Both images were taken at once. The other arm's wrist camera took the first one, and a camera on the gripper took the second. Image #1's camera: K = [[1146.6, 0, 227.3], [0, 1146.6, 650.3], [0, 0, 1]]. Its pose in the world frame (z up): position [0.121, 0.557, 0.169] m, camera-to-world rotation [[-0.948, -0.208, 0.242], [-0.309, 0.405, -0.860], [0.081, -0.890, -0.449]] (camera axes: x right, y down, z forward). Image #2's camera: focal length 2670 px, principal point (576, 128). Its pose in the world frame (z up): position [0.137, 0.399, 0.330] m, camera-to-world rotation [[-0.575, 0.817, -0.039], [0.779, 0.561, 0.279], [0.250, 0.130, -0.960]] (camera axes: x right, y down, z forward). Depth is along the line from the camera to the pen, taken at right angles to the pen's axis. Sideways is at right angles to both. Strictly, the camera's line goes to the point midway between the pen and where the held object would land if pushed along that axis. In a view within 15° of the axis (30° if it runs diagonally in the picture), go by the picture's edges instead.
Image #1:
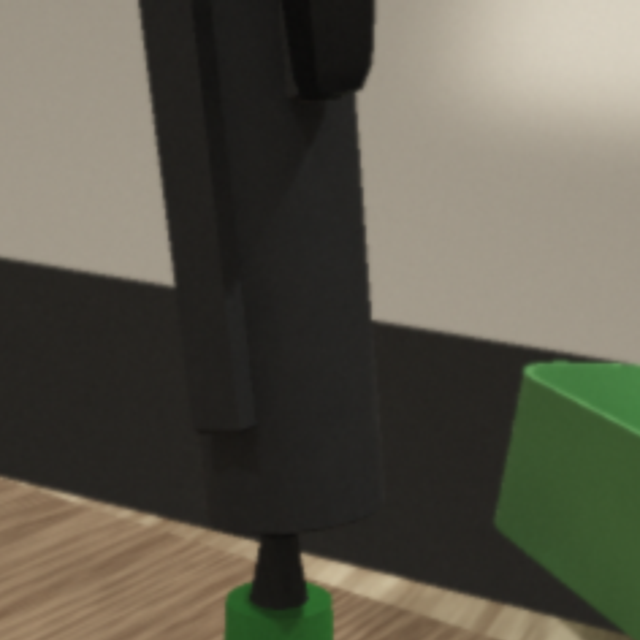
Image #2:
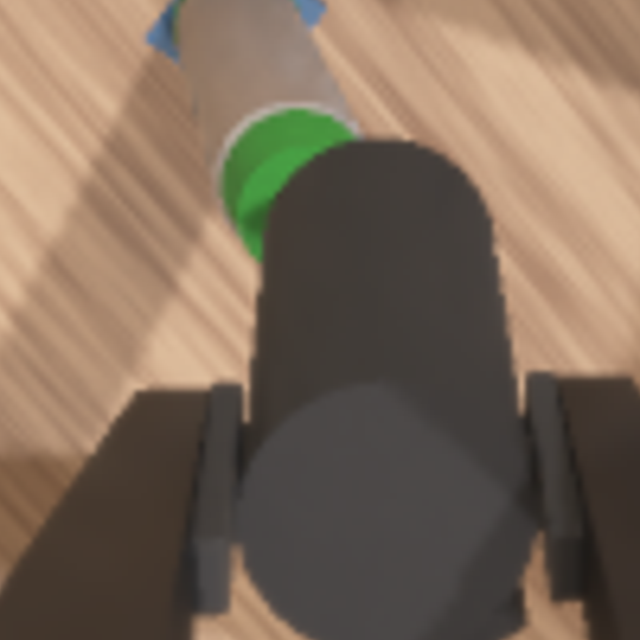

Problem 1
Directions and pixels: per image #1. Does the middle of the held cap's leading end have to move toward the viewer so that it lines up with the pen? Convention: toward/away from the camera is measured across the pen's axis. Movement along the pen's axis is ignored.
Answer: no
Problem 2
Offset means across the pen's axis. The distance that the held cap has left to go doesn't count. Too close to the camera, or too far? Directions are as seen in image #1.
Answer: Too close.
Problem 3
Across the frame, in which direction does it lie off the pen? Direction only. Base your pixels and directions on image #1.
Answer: right
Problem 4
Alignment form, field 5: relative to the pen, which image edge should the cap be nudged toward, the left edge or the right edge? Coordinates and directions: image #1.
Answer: Left edge
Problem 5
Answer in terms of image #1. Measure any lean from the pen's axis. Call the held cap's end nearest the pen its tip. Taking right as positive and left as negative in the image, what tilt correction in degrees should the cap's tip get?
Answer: -6°
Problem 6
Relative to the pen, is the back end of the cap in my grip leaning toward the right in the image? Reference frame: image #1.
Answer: No
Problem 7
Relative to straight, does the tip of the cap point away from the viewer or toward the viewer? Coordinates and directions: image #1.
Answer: toward
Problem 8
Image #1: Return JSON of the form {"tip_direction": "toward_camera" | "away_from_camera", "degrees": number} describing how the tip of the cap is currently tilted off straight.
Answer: {"tip_direction": "toward_camera", "degrees": 4}
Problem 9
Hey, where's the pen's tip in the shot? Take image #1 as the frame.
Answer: (279, 532)
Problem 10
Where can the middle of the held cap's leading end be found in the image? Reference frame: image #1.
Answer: (295, 511)
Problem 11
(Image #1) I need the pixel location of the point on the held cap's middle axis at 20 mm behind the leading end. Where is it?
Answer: (275, 305)
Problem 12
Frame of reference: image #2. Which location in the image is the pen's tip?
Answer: (317, 238)
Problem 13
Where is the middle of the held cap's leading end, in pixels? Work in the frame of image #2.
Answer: (379, 246)
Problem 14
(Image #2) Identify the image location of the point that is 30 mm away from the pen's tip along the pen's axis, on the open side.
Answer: (361, 350)
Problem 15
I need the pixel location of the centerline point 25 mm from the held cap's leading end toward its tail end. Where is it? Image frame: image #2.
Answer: (382, 366)
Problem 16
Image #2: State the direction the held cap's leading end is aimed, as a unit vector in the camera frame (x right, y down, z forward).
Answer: [-0.08, -0.28, 0.96]
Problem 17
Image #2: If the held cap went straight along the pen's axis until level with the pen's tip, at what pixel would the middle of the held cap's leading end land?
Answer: (373, 234)
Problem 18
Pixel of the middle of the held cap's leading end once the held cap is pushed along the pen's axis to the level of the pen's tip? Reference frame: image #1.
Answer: (295, 545)
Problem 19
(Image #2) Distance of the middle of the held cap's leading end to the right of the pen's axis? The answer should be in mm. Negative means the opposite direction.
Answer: 4
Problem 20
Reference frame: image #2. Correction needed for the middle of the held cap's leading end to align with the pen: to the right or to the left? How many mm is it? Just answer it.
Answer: left, 4 mm
